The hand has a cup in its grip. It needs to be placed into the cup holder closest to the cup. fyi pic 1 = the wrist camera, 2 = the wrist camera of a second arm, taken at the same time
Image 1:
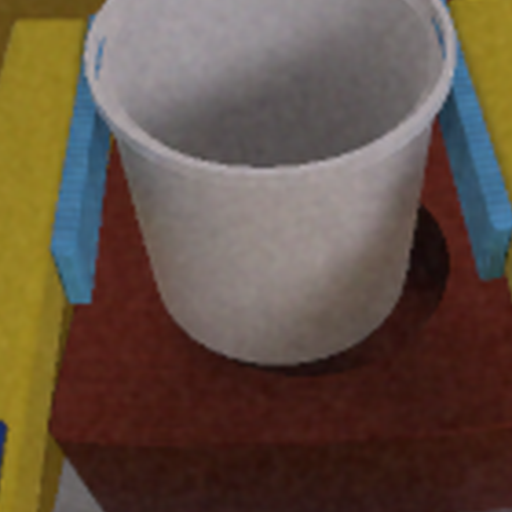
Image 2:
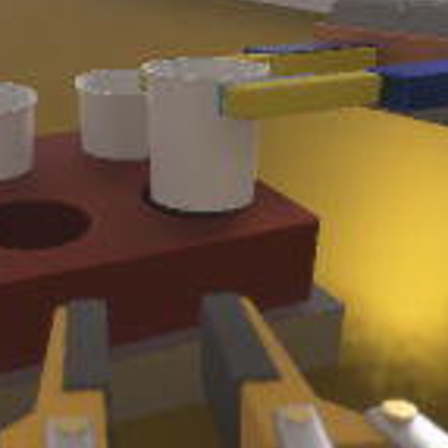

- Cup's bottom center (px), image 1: (280, 262)
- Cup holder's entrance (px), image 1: (313, 265)
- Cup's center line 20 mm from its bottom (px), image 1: (276, 173)
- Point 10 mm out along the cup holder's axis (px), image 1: (306, 223)
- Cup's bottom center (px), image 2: (201, 195)
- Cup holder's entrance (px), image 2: (194, 195)
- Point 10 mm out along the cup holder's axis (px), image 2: (196, 168)
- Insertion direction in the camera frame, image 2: [0.00, 0.92, 0.40]
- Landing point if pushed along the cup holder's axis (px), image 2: (201, 199)
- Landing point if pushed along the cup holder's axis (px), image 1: (282, 269)

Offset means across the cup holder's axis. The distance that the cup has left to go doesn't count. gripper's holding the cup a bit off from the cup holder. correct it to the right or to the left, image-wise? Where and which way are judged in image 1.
to the right

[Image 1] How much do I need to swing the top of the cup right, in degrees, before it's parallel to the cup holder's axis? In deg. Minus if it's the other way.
-5

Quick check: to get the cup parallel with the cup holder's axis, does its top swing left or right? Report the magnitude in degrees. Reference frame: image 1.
5° left
